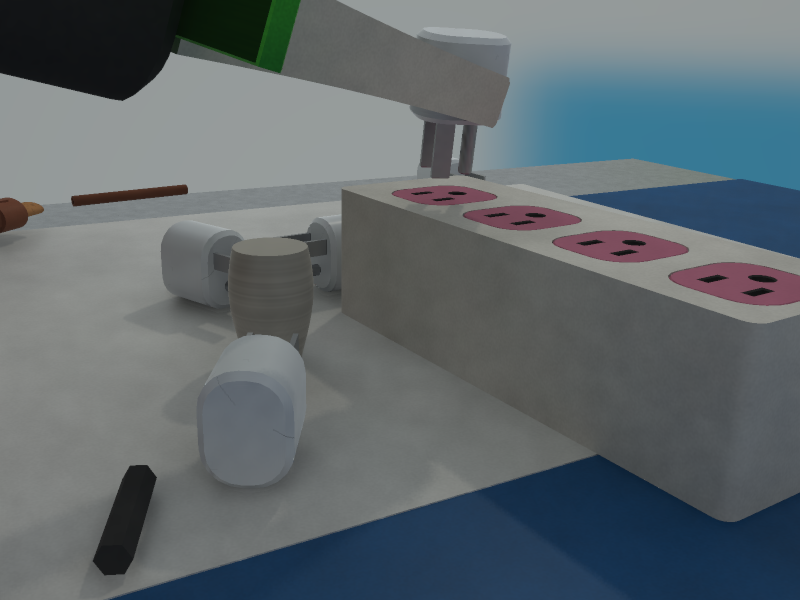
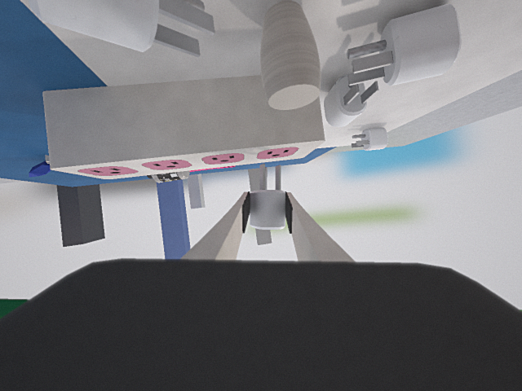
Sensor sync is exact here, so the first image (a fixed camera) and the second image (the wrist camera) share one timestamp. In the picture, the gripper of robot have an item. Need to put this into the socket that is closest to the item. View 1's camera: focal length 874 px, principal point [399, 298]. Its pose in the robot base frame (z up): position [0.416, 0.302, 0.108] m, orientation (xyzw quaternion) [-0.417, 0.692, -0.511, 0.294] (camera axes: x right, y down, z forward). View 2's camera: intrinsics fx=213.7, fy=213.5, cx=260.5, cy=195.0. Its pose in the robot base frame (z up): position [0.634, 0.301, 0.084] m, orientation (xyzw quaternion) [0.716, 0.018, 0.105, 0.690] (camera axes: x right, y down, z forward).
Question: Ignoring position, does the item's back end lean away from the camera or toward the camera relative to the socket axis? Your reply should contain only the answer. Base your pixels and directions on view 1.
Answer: toward

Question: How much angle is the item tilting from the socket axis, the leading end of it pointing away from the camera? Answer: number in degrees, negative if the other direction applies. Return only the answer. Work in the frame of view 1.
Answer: 6

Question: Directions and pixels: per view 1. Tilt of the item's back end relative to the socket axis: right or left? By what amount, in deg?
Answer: 4 degrees right

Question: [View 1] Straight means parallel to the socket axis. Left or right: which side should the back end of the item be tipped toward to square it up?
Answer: Left

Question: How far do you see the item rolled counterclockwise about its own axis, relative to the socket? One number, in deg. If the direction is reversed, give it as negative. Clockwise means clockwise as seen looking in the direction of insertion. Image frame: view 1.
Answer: -18

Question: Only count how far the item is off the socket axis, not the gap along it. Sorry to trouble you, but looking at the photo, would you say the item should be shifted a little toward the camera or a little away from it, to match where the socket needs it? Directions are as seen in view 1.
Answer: away

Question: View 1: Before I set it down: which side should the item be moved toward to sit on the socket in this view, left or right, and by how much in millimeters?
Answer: Left, 1 millimeter

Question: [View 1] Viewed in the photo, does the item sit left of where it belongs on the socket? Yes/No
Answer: No
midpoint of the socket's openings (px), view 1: [444, 194]
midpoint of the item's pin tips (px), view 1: [448, 172]
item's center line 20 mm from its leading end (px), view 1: [455, 114]
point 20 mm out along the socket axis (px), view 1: [446, 138]
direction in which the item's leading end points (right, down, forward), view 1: [-0.09, 0.91, 0.41]
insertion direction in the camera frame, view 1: [-0.02, 0.95, 0.31]
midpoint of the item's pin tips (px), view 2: [267, 166]
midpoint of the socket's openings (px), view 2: [276, 153]
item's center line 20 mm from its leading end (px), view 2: [267, 192]
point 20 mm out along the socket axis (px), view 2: [280, 178]
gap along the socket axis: 10 mm
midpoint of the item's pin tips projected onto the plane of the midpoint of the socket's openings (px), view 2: [265, 153]
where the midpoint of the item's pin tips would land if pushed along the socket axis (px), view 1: [447, 201]

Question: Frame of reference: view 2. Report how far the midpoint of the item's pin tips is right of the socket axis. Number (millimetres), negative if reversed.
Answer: -8

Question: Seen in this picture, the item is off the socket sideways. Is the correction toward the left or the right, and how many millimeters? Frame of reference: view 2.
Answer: Toward the right, 8 mm

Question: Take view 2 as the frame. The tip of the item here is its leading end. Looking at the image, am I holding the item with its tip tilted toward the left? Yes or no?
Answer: No

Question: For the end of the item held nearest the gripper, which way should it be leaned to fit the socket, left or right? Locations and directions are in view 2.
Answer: right
